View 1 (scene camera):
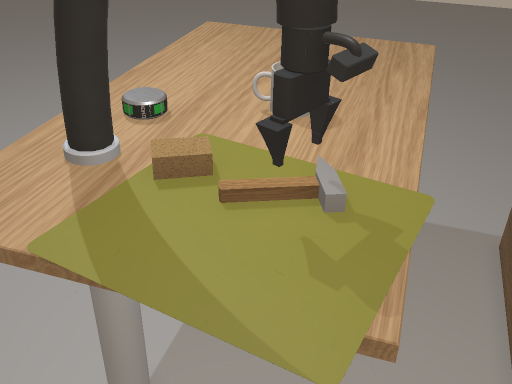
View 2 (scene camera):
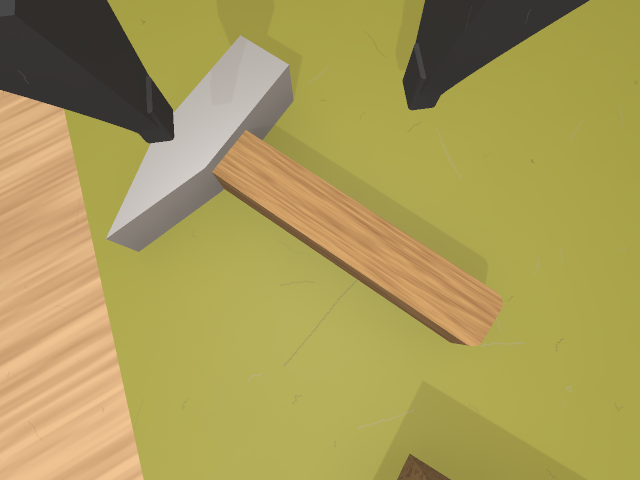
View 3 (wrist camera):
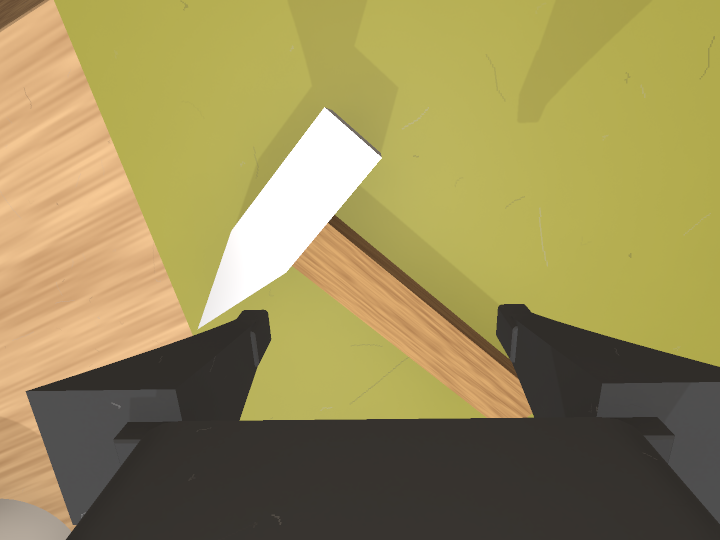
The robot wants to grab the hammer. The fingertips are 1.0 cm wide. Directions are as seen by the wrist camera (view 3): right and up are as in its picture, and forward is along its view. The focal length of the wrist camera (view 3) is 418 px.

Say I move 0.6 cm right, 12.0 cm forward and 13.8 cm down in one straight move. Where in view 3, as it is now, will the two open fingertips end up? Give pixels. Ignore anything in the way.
(320, 515) and (444, 516)

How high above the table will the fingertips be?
0.6 cm

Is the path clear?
No
